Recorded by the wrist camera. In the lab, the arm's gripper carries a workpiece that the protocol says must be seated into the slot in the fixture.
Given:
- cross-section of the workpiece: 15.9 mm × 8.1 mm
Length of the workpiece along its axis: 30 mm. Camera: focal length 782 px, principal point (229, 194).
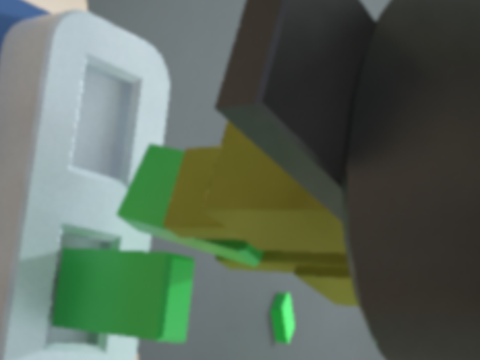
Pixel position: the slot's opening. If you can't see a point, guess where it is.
(107, 122)

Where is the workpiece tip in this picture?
(140, 186)

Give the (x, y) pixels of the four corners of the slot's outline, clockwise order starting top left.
(90, 61), (137, 82), (124, 180), (75, 165)

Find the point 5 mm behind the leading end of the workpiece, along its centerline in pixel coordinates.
(159, 191)

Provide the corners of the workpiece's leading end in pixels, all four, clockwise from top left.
(146, 148), (162, 162), (133, 224), (116, 211)

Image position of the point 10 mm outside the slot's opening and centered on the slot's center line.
(142, 118)

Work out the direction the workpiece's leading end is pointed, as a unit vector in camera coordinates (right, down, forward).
[-0.83, -0.21, 0.52]

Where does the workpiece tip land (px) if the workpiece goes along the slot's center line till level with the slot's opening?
(102, 187)

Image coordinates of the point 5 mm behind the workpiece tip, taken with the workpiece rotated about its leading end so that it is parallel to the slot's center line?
(158, 185)

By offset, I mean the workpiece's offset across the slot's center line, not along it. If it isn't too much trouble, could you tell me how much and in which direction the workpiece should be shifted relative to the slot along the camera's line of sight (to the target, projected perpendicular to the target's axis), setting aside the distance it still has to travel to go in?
2.9 mm away from the camera

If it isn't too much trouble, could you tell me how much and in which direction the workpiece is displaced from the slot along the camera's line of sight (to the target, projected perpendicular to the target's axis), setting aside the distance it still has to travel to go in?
2.9 mm toward the camera

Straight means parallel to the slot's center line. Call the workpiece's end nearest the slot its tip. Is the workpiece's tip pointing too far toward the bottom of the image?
No

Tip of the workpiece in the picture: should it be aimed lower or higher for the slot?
lower

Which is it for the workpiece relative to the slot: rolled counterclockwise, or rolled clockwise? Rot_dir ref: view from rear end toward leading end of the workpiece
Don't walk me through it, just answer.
Clockwise

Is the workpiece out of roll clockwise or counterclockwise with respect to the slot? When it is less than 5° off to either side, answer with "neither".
Clockwise

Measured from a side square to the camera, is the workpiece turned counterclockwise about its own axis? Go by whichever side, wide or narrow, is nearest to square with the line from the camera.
No

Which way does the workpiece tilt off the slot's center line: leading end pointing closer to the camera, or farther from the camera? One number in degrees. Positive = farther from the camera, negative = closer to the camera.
-4
